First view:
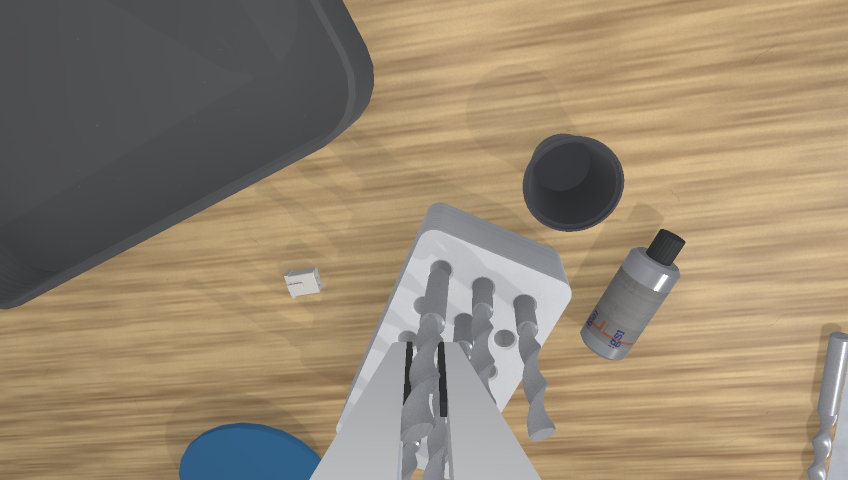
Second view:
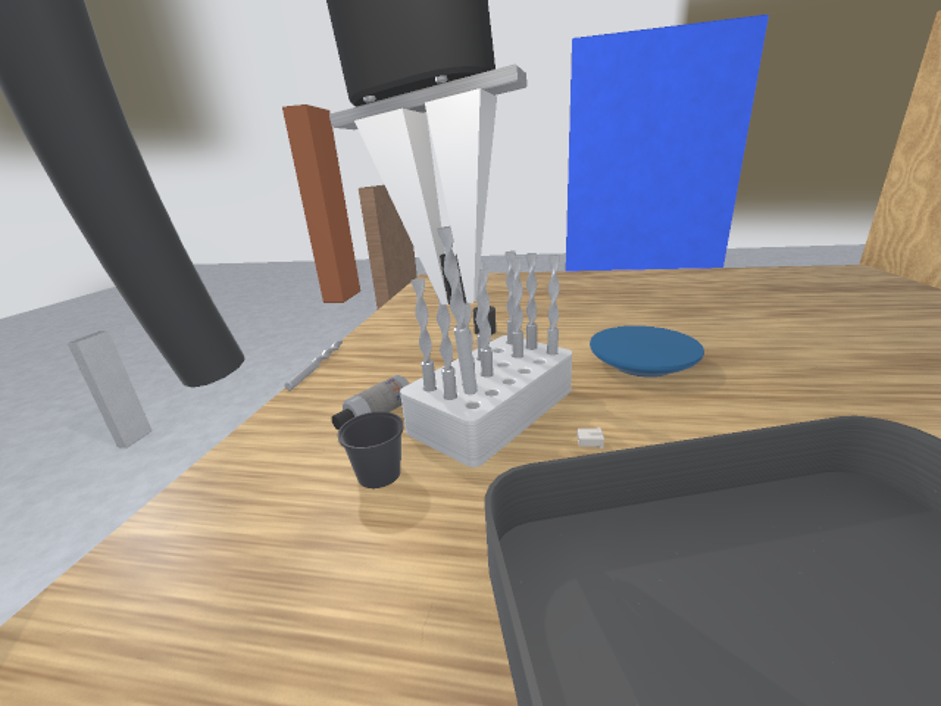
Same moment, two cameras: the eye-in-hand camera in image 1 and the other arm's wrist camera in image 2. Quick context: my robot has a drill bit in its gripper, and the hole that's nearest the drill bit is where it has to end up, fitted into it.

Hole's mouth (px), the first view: (440, 271)
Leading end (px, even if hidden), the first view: (438, 278)
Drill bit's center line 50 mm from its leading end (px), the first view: (431, 332)
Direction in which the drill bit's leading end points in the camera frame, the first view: [0.07, -0.27, 0.96]
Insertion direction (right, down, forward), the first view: [0.10, -0.39, 0.91]
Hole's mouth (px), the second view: (472, 404)
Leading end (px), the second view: (470, 391)
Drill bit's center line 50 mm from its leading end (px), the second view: (459, 319)
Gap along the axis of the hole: 10.1 mm
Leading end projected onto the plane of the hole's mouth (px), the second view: (471, 405)
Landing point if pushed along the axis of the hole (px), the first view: (440, 267)

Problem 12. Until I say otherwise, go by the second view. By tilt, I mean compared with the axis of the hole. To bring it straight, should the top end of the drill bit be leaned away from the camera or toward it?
Lean it 7 degrees away from the camera.

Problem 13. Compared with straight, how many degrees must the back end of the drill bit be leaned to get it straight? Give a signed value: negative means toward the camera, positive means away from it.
+7°

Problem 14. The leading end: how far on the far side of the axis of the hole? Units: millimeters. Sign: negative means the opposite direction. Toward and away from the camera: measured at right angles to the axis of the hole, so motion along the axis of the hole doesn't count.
-1.8

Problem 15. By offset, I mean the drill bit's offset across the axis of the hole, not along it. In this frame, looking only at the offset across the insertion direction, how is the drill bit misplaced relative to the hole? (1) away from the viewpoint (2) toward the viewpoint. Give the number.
2

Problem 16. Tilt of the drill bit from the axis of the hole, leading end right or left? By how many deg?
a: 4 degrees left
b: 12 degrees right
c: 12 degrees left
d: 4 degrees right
d

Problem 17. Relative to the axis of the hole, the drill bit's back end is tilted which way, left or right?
Left

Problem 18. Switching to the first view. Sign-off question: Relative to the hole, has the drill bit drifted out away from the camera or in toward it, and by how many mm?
In toward the camera, 1.9 mm

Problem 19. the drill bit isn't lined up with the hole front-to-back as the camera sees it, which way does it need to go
back, away from the camera

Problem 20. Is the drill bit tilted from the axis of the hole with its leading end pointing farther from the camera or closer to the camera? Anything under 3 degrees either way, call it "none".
Farther

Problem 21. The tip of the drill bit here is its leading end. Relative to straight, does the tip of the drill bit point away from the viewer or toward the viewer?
away
